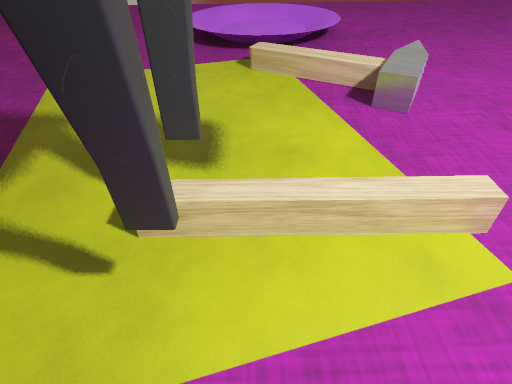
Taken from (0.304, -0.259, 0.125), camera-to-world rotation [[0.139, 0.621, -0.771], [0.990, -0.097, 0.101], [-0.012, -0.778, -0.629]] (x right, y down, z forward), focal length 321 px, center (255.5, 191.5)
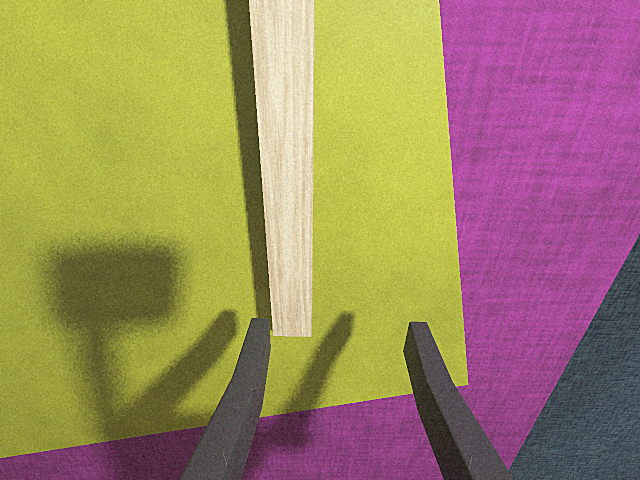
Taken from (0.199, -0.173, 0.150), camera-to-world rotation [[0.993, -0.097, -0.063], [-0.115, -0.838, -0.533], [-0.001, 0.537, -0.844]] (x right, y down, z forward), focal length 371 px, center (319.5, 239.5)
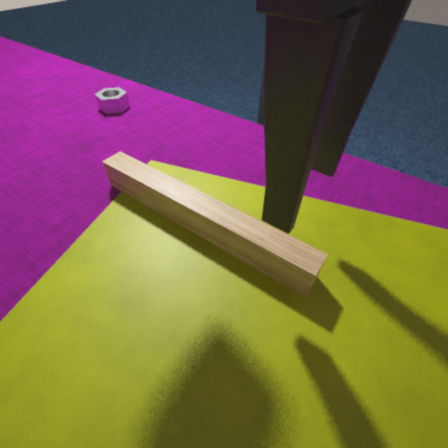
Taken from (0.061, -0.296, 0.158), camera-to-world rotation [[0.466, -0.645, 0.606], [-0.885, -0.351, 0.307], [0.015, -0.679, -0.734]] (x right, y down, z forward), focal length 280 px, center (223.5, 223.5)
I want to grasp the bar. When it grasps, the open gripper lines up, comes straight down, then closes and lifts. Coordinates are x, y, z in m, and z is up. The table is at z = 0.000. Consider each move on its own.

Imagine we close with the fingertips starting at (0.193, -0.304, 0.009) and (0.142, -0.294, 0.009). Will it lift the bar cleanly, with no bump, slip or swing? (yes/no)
yes

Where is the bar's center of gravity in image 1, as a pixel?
(312, 206)

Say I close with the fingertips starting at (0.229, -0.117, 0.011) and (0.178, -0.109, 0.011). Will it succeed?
No.

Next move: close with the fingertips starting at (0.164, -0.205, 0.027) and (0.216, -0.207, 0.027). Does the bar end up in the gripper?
No.

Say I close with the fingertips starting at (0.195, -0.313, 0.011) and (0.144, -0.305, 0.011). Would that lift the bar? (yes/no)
yes

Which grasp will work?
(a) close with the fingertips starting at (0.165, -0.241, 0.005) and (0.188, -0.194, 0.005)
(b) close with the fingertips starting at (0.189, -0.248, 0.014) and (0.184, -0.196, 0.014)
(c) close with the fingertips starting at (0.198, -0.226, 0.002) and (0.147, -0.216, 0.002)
(c)

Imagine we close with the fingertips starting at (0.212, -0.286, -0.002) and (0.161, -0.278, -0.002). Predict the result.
A finger hits the table on the way in.
